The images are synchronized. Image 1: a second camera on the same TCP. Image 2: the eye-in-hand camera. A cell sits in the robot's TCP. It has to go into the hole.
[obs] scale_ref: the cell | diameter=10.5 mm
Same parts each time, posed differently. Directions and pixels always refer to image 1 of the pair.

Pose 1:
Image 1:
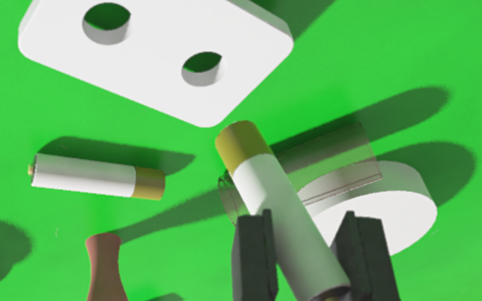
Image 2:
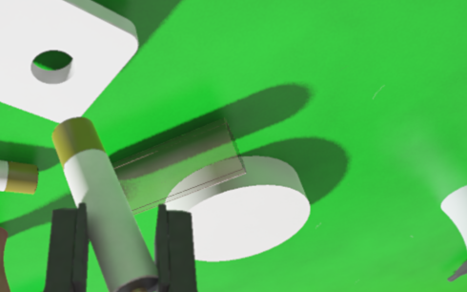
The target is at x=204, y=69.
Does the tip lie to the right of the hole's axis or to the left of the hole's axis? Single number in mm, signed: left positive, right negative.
-3.6

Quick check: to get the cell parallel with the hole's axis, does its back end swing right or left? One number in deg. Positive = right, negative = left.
-12

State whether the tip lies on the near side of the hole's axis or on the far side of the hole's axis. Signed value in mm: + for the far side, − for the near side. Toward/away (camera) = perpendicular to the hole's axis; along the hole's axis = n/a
-0.6
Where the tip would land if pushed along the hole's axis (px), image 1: x=217, y=64
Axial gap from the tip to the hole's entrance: 24.6 mm

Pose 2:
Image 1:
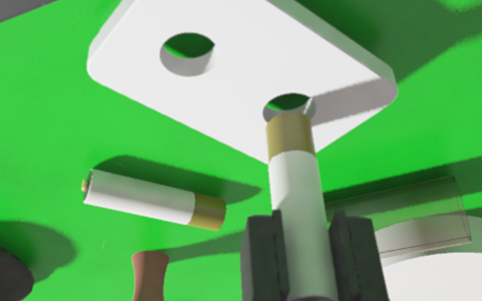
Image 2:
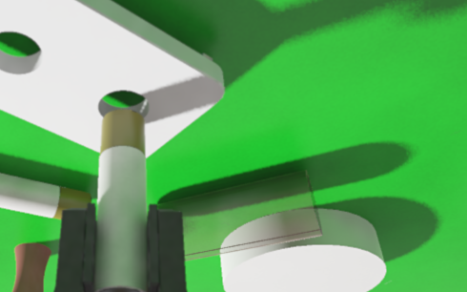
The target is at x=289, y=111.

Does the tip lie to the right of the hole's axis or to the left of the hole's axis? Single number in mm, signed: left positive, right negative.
0.6

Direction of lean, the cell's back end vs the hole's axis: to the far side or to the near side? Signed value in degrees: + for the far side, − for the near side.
0

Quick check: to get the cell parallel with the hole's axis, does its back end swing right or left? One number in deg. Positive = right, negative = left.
0

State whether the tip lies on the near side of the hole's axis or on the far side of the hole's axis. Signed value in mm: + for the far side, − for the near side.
2.7
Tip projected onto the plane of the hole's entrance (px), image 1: x=287, y=119
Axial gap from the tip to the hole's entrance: 2.2 mm

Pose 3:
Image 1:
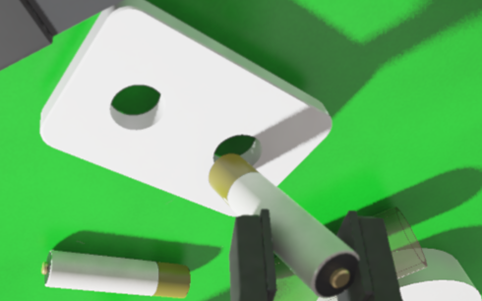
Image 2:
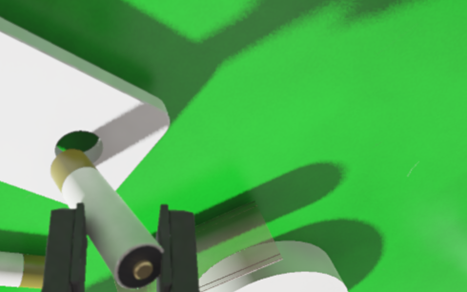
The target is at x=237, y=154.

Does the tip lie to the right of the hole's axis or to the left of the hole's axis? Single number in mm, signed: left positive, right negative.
3.9

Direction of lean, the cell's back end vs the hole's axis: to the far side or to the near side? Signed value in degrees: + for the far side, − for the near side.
-10

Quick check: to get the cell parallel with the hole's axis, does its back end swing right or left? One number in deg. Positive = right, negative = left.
-17

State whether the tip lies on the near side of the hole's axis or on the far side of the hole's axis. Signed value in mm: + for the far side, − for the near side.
3.1
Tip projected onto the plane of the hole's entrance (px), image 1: x=225, y=168
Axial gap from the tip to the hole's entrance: 1.7 mm

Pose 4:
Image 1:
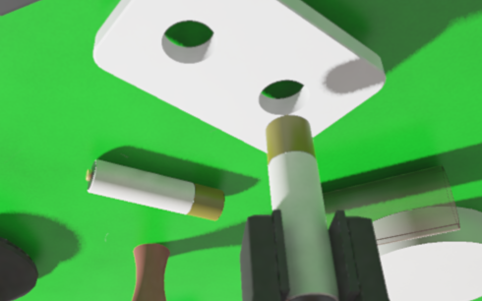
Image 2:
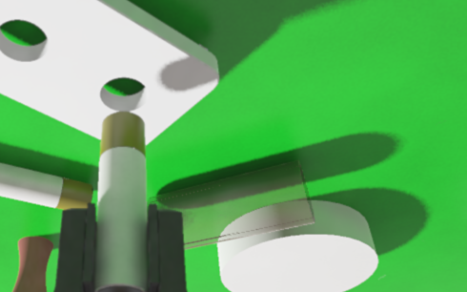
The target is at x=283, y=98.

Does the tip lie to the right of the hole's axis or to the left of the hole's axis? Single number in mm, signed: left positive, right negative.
0.0

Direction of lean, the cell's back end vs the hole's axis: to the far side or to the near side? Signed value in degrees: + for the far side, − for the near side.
0

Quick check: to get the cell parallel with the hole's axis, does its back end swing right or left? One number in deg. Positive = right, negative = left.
0

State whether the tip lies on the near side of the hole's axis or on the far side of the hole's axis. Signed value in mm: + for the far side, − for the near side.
0.0
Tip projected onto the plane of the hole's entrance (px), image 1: x=283, y=98
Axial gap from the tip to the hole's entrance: 10.0 mm

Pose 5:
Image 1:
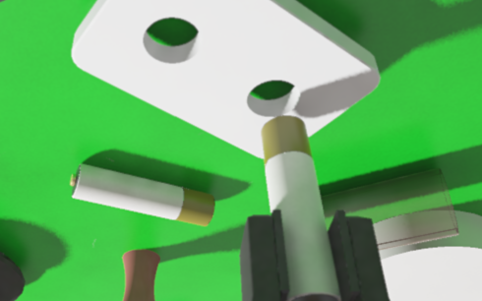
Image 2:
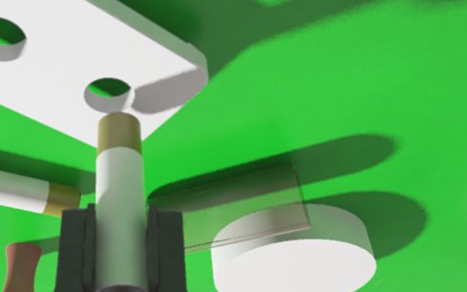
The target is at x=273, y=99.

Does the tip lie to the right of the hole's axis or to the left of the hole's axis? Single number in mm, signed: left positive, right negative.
-1.4

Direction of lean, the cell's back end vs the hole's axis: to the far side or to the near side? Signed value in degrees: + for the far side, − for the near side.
0

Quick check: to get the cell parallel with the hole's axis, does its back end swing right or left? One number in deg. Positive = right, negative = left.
-1

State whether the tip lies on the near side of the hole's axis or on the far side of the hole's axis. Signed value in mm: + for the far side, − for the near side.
5.1
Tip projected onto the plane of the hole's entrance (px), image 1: x=280, y=113
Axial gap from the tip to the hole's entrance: 5.1 mm

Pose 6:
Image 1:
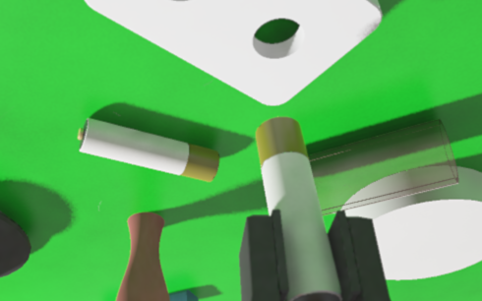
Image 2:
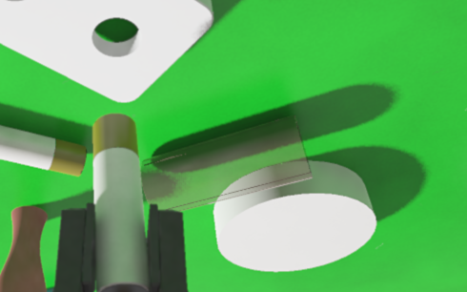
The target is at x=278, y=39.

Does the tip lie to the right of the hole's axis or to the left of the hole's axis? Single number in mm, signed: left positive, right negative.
3.2

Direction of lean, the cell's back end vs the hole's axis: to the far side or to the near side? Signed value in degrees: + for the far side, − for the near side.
0

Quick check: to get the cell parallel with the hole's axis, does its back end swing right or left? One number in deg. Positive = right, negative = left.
-3

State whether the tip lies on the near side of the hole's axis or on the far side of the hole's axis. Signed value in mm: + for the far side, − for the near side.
10.6
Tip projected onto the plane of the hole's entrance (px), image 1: x=269, y=74
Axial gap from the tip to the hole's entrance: 19.2 mm
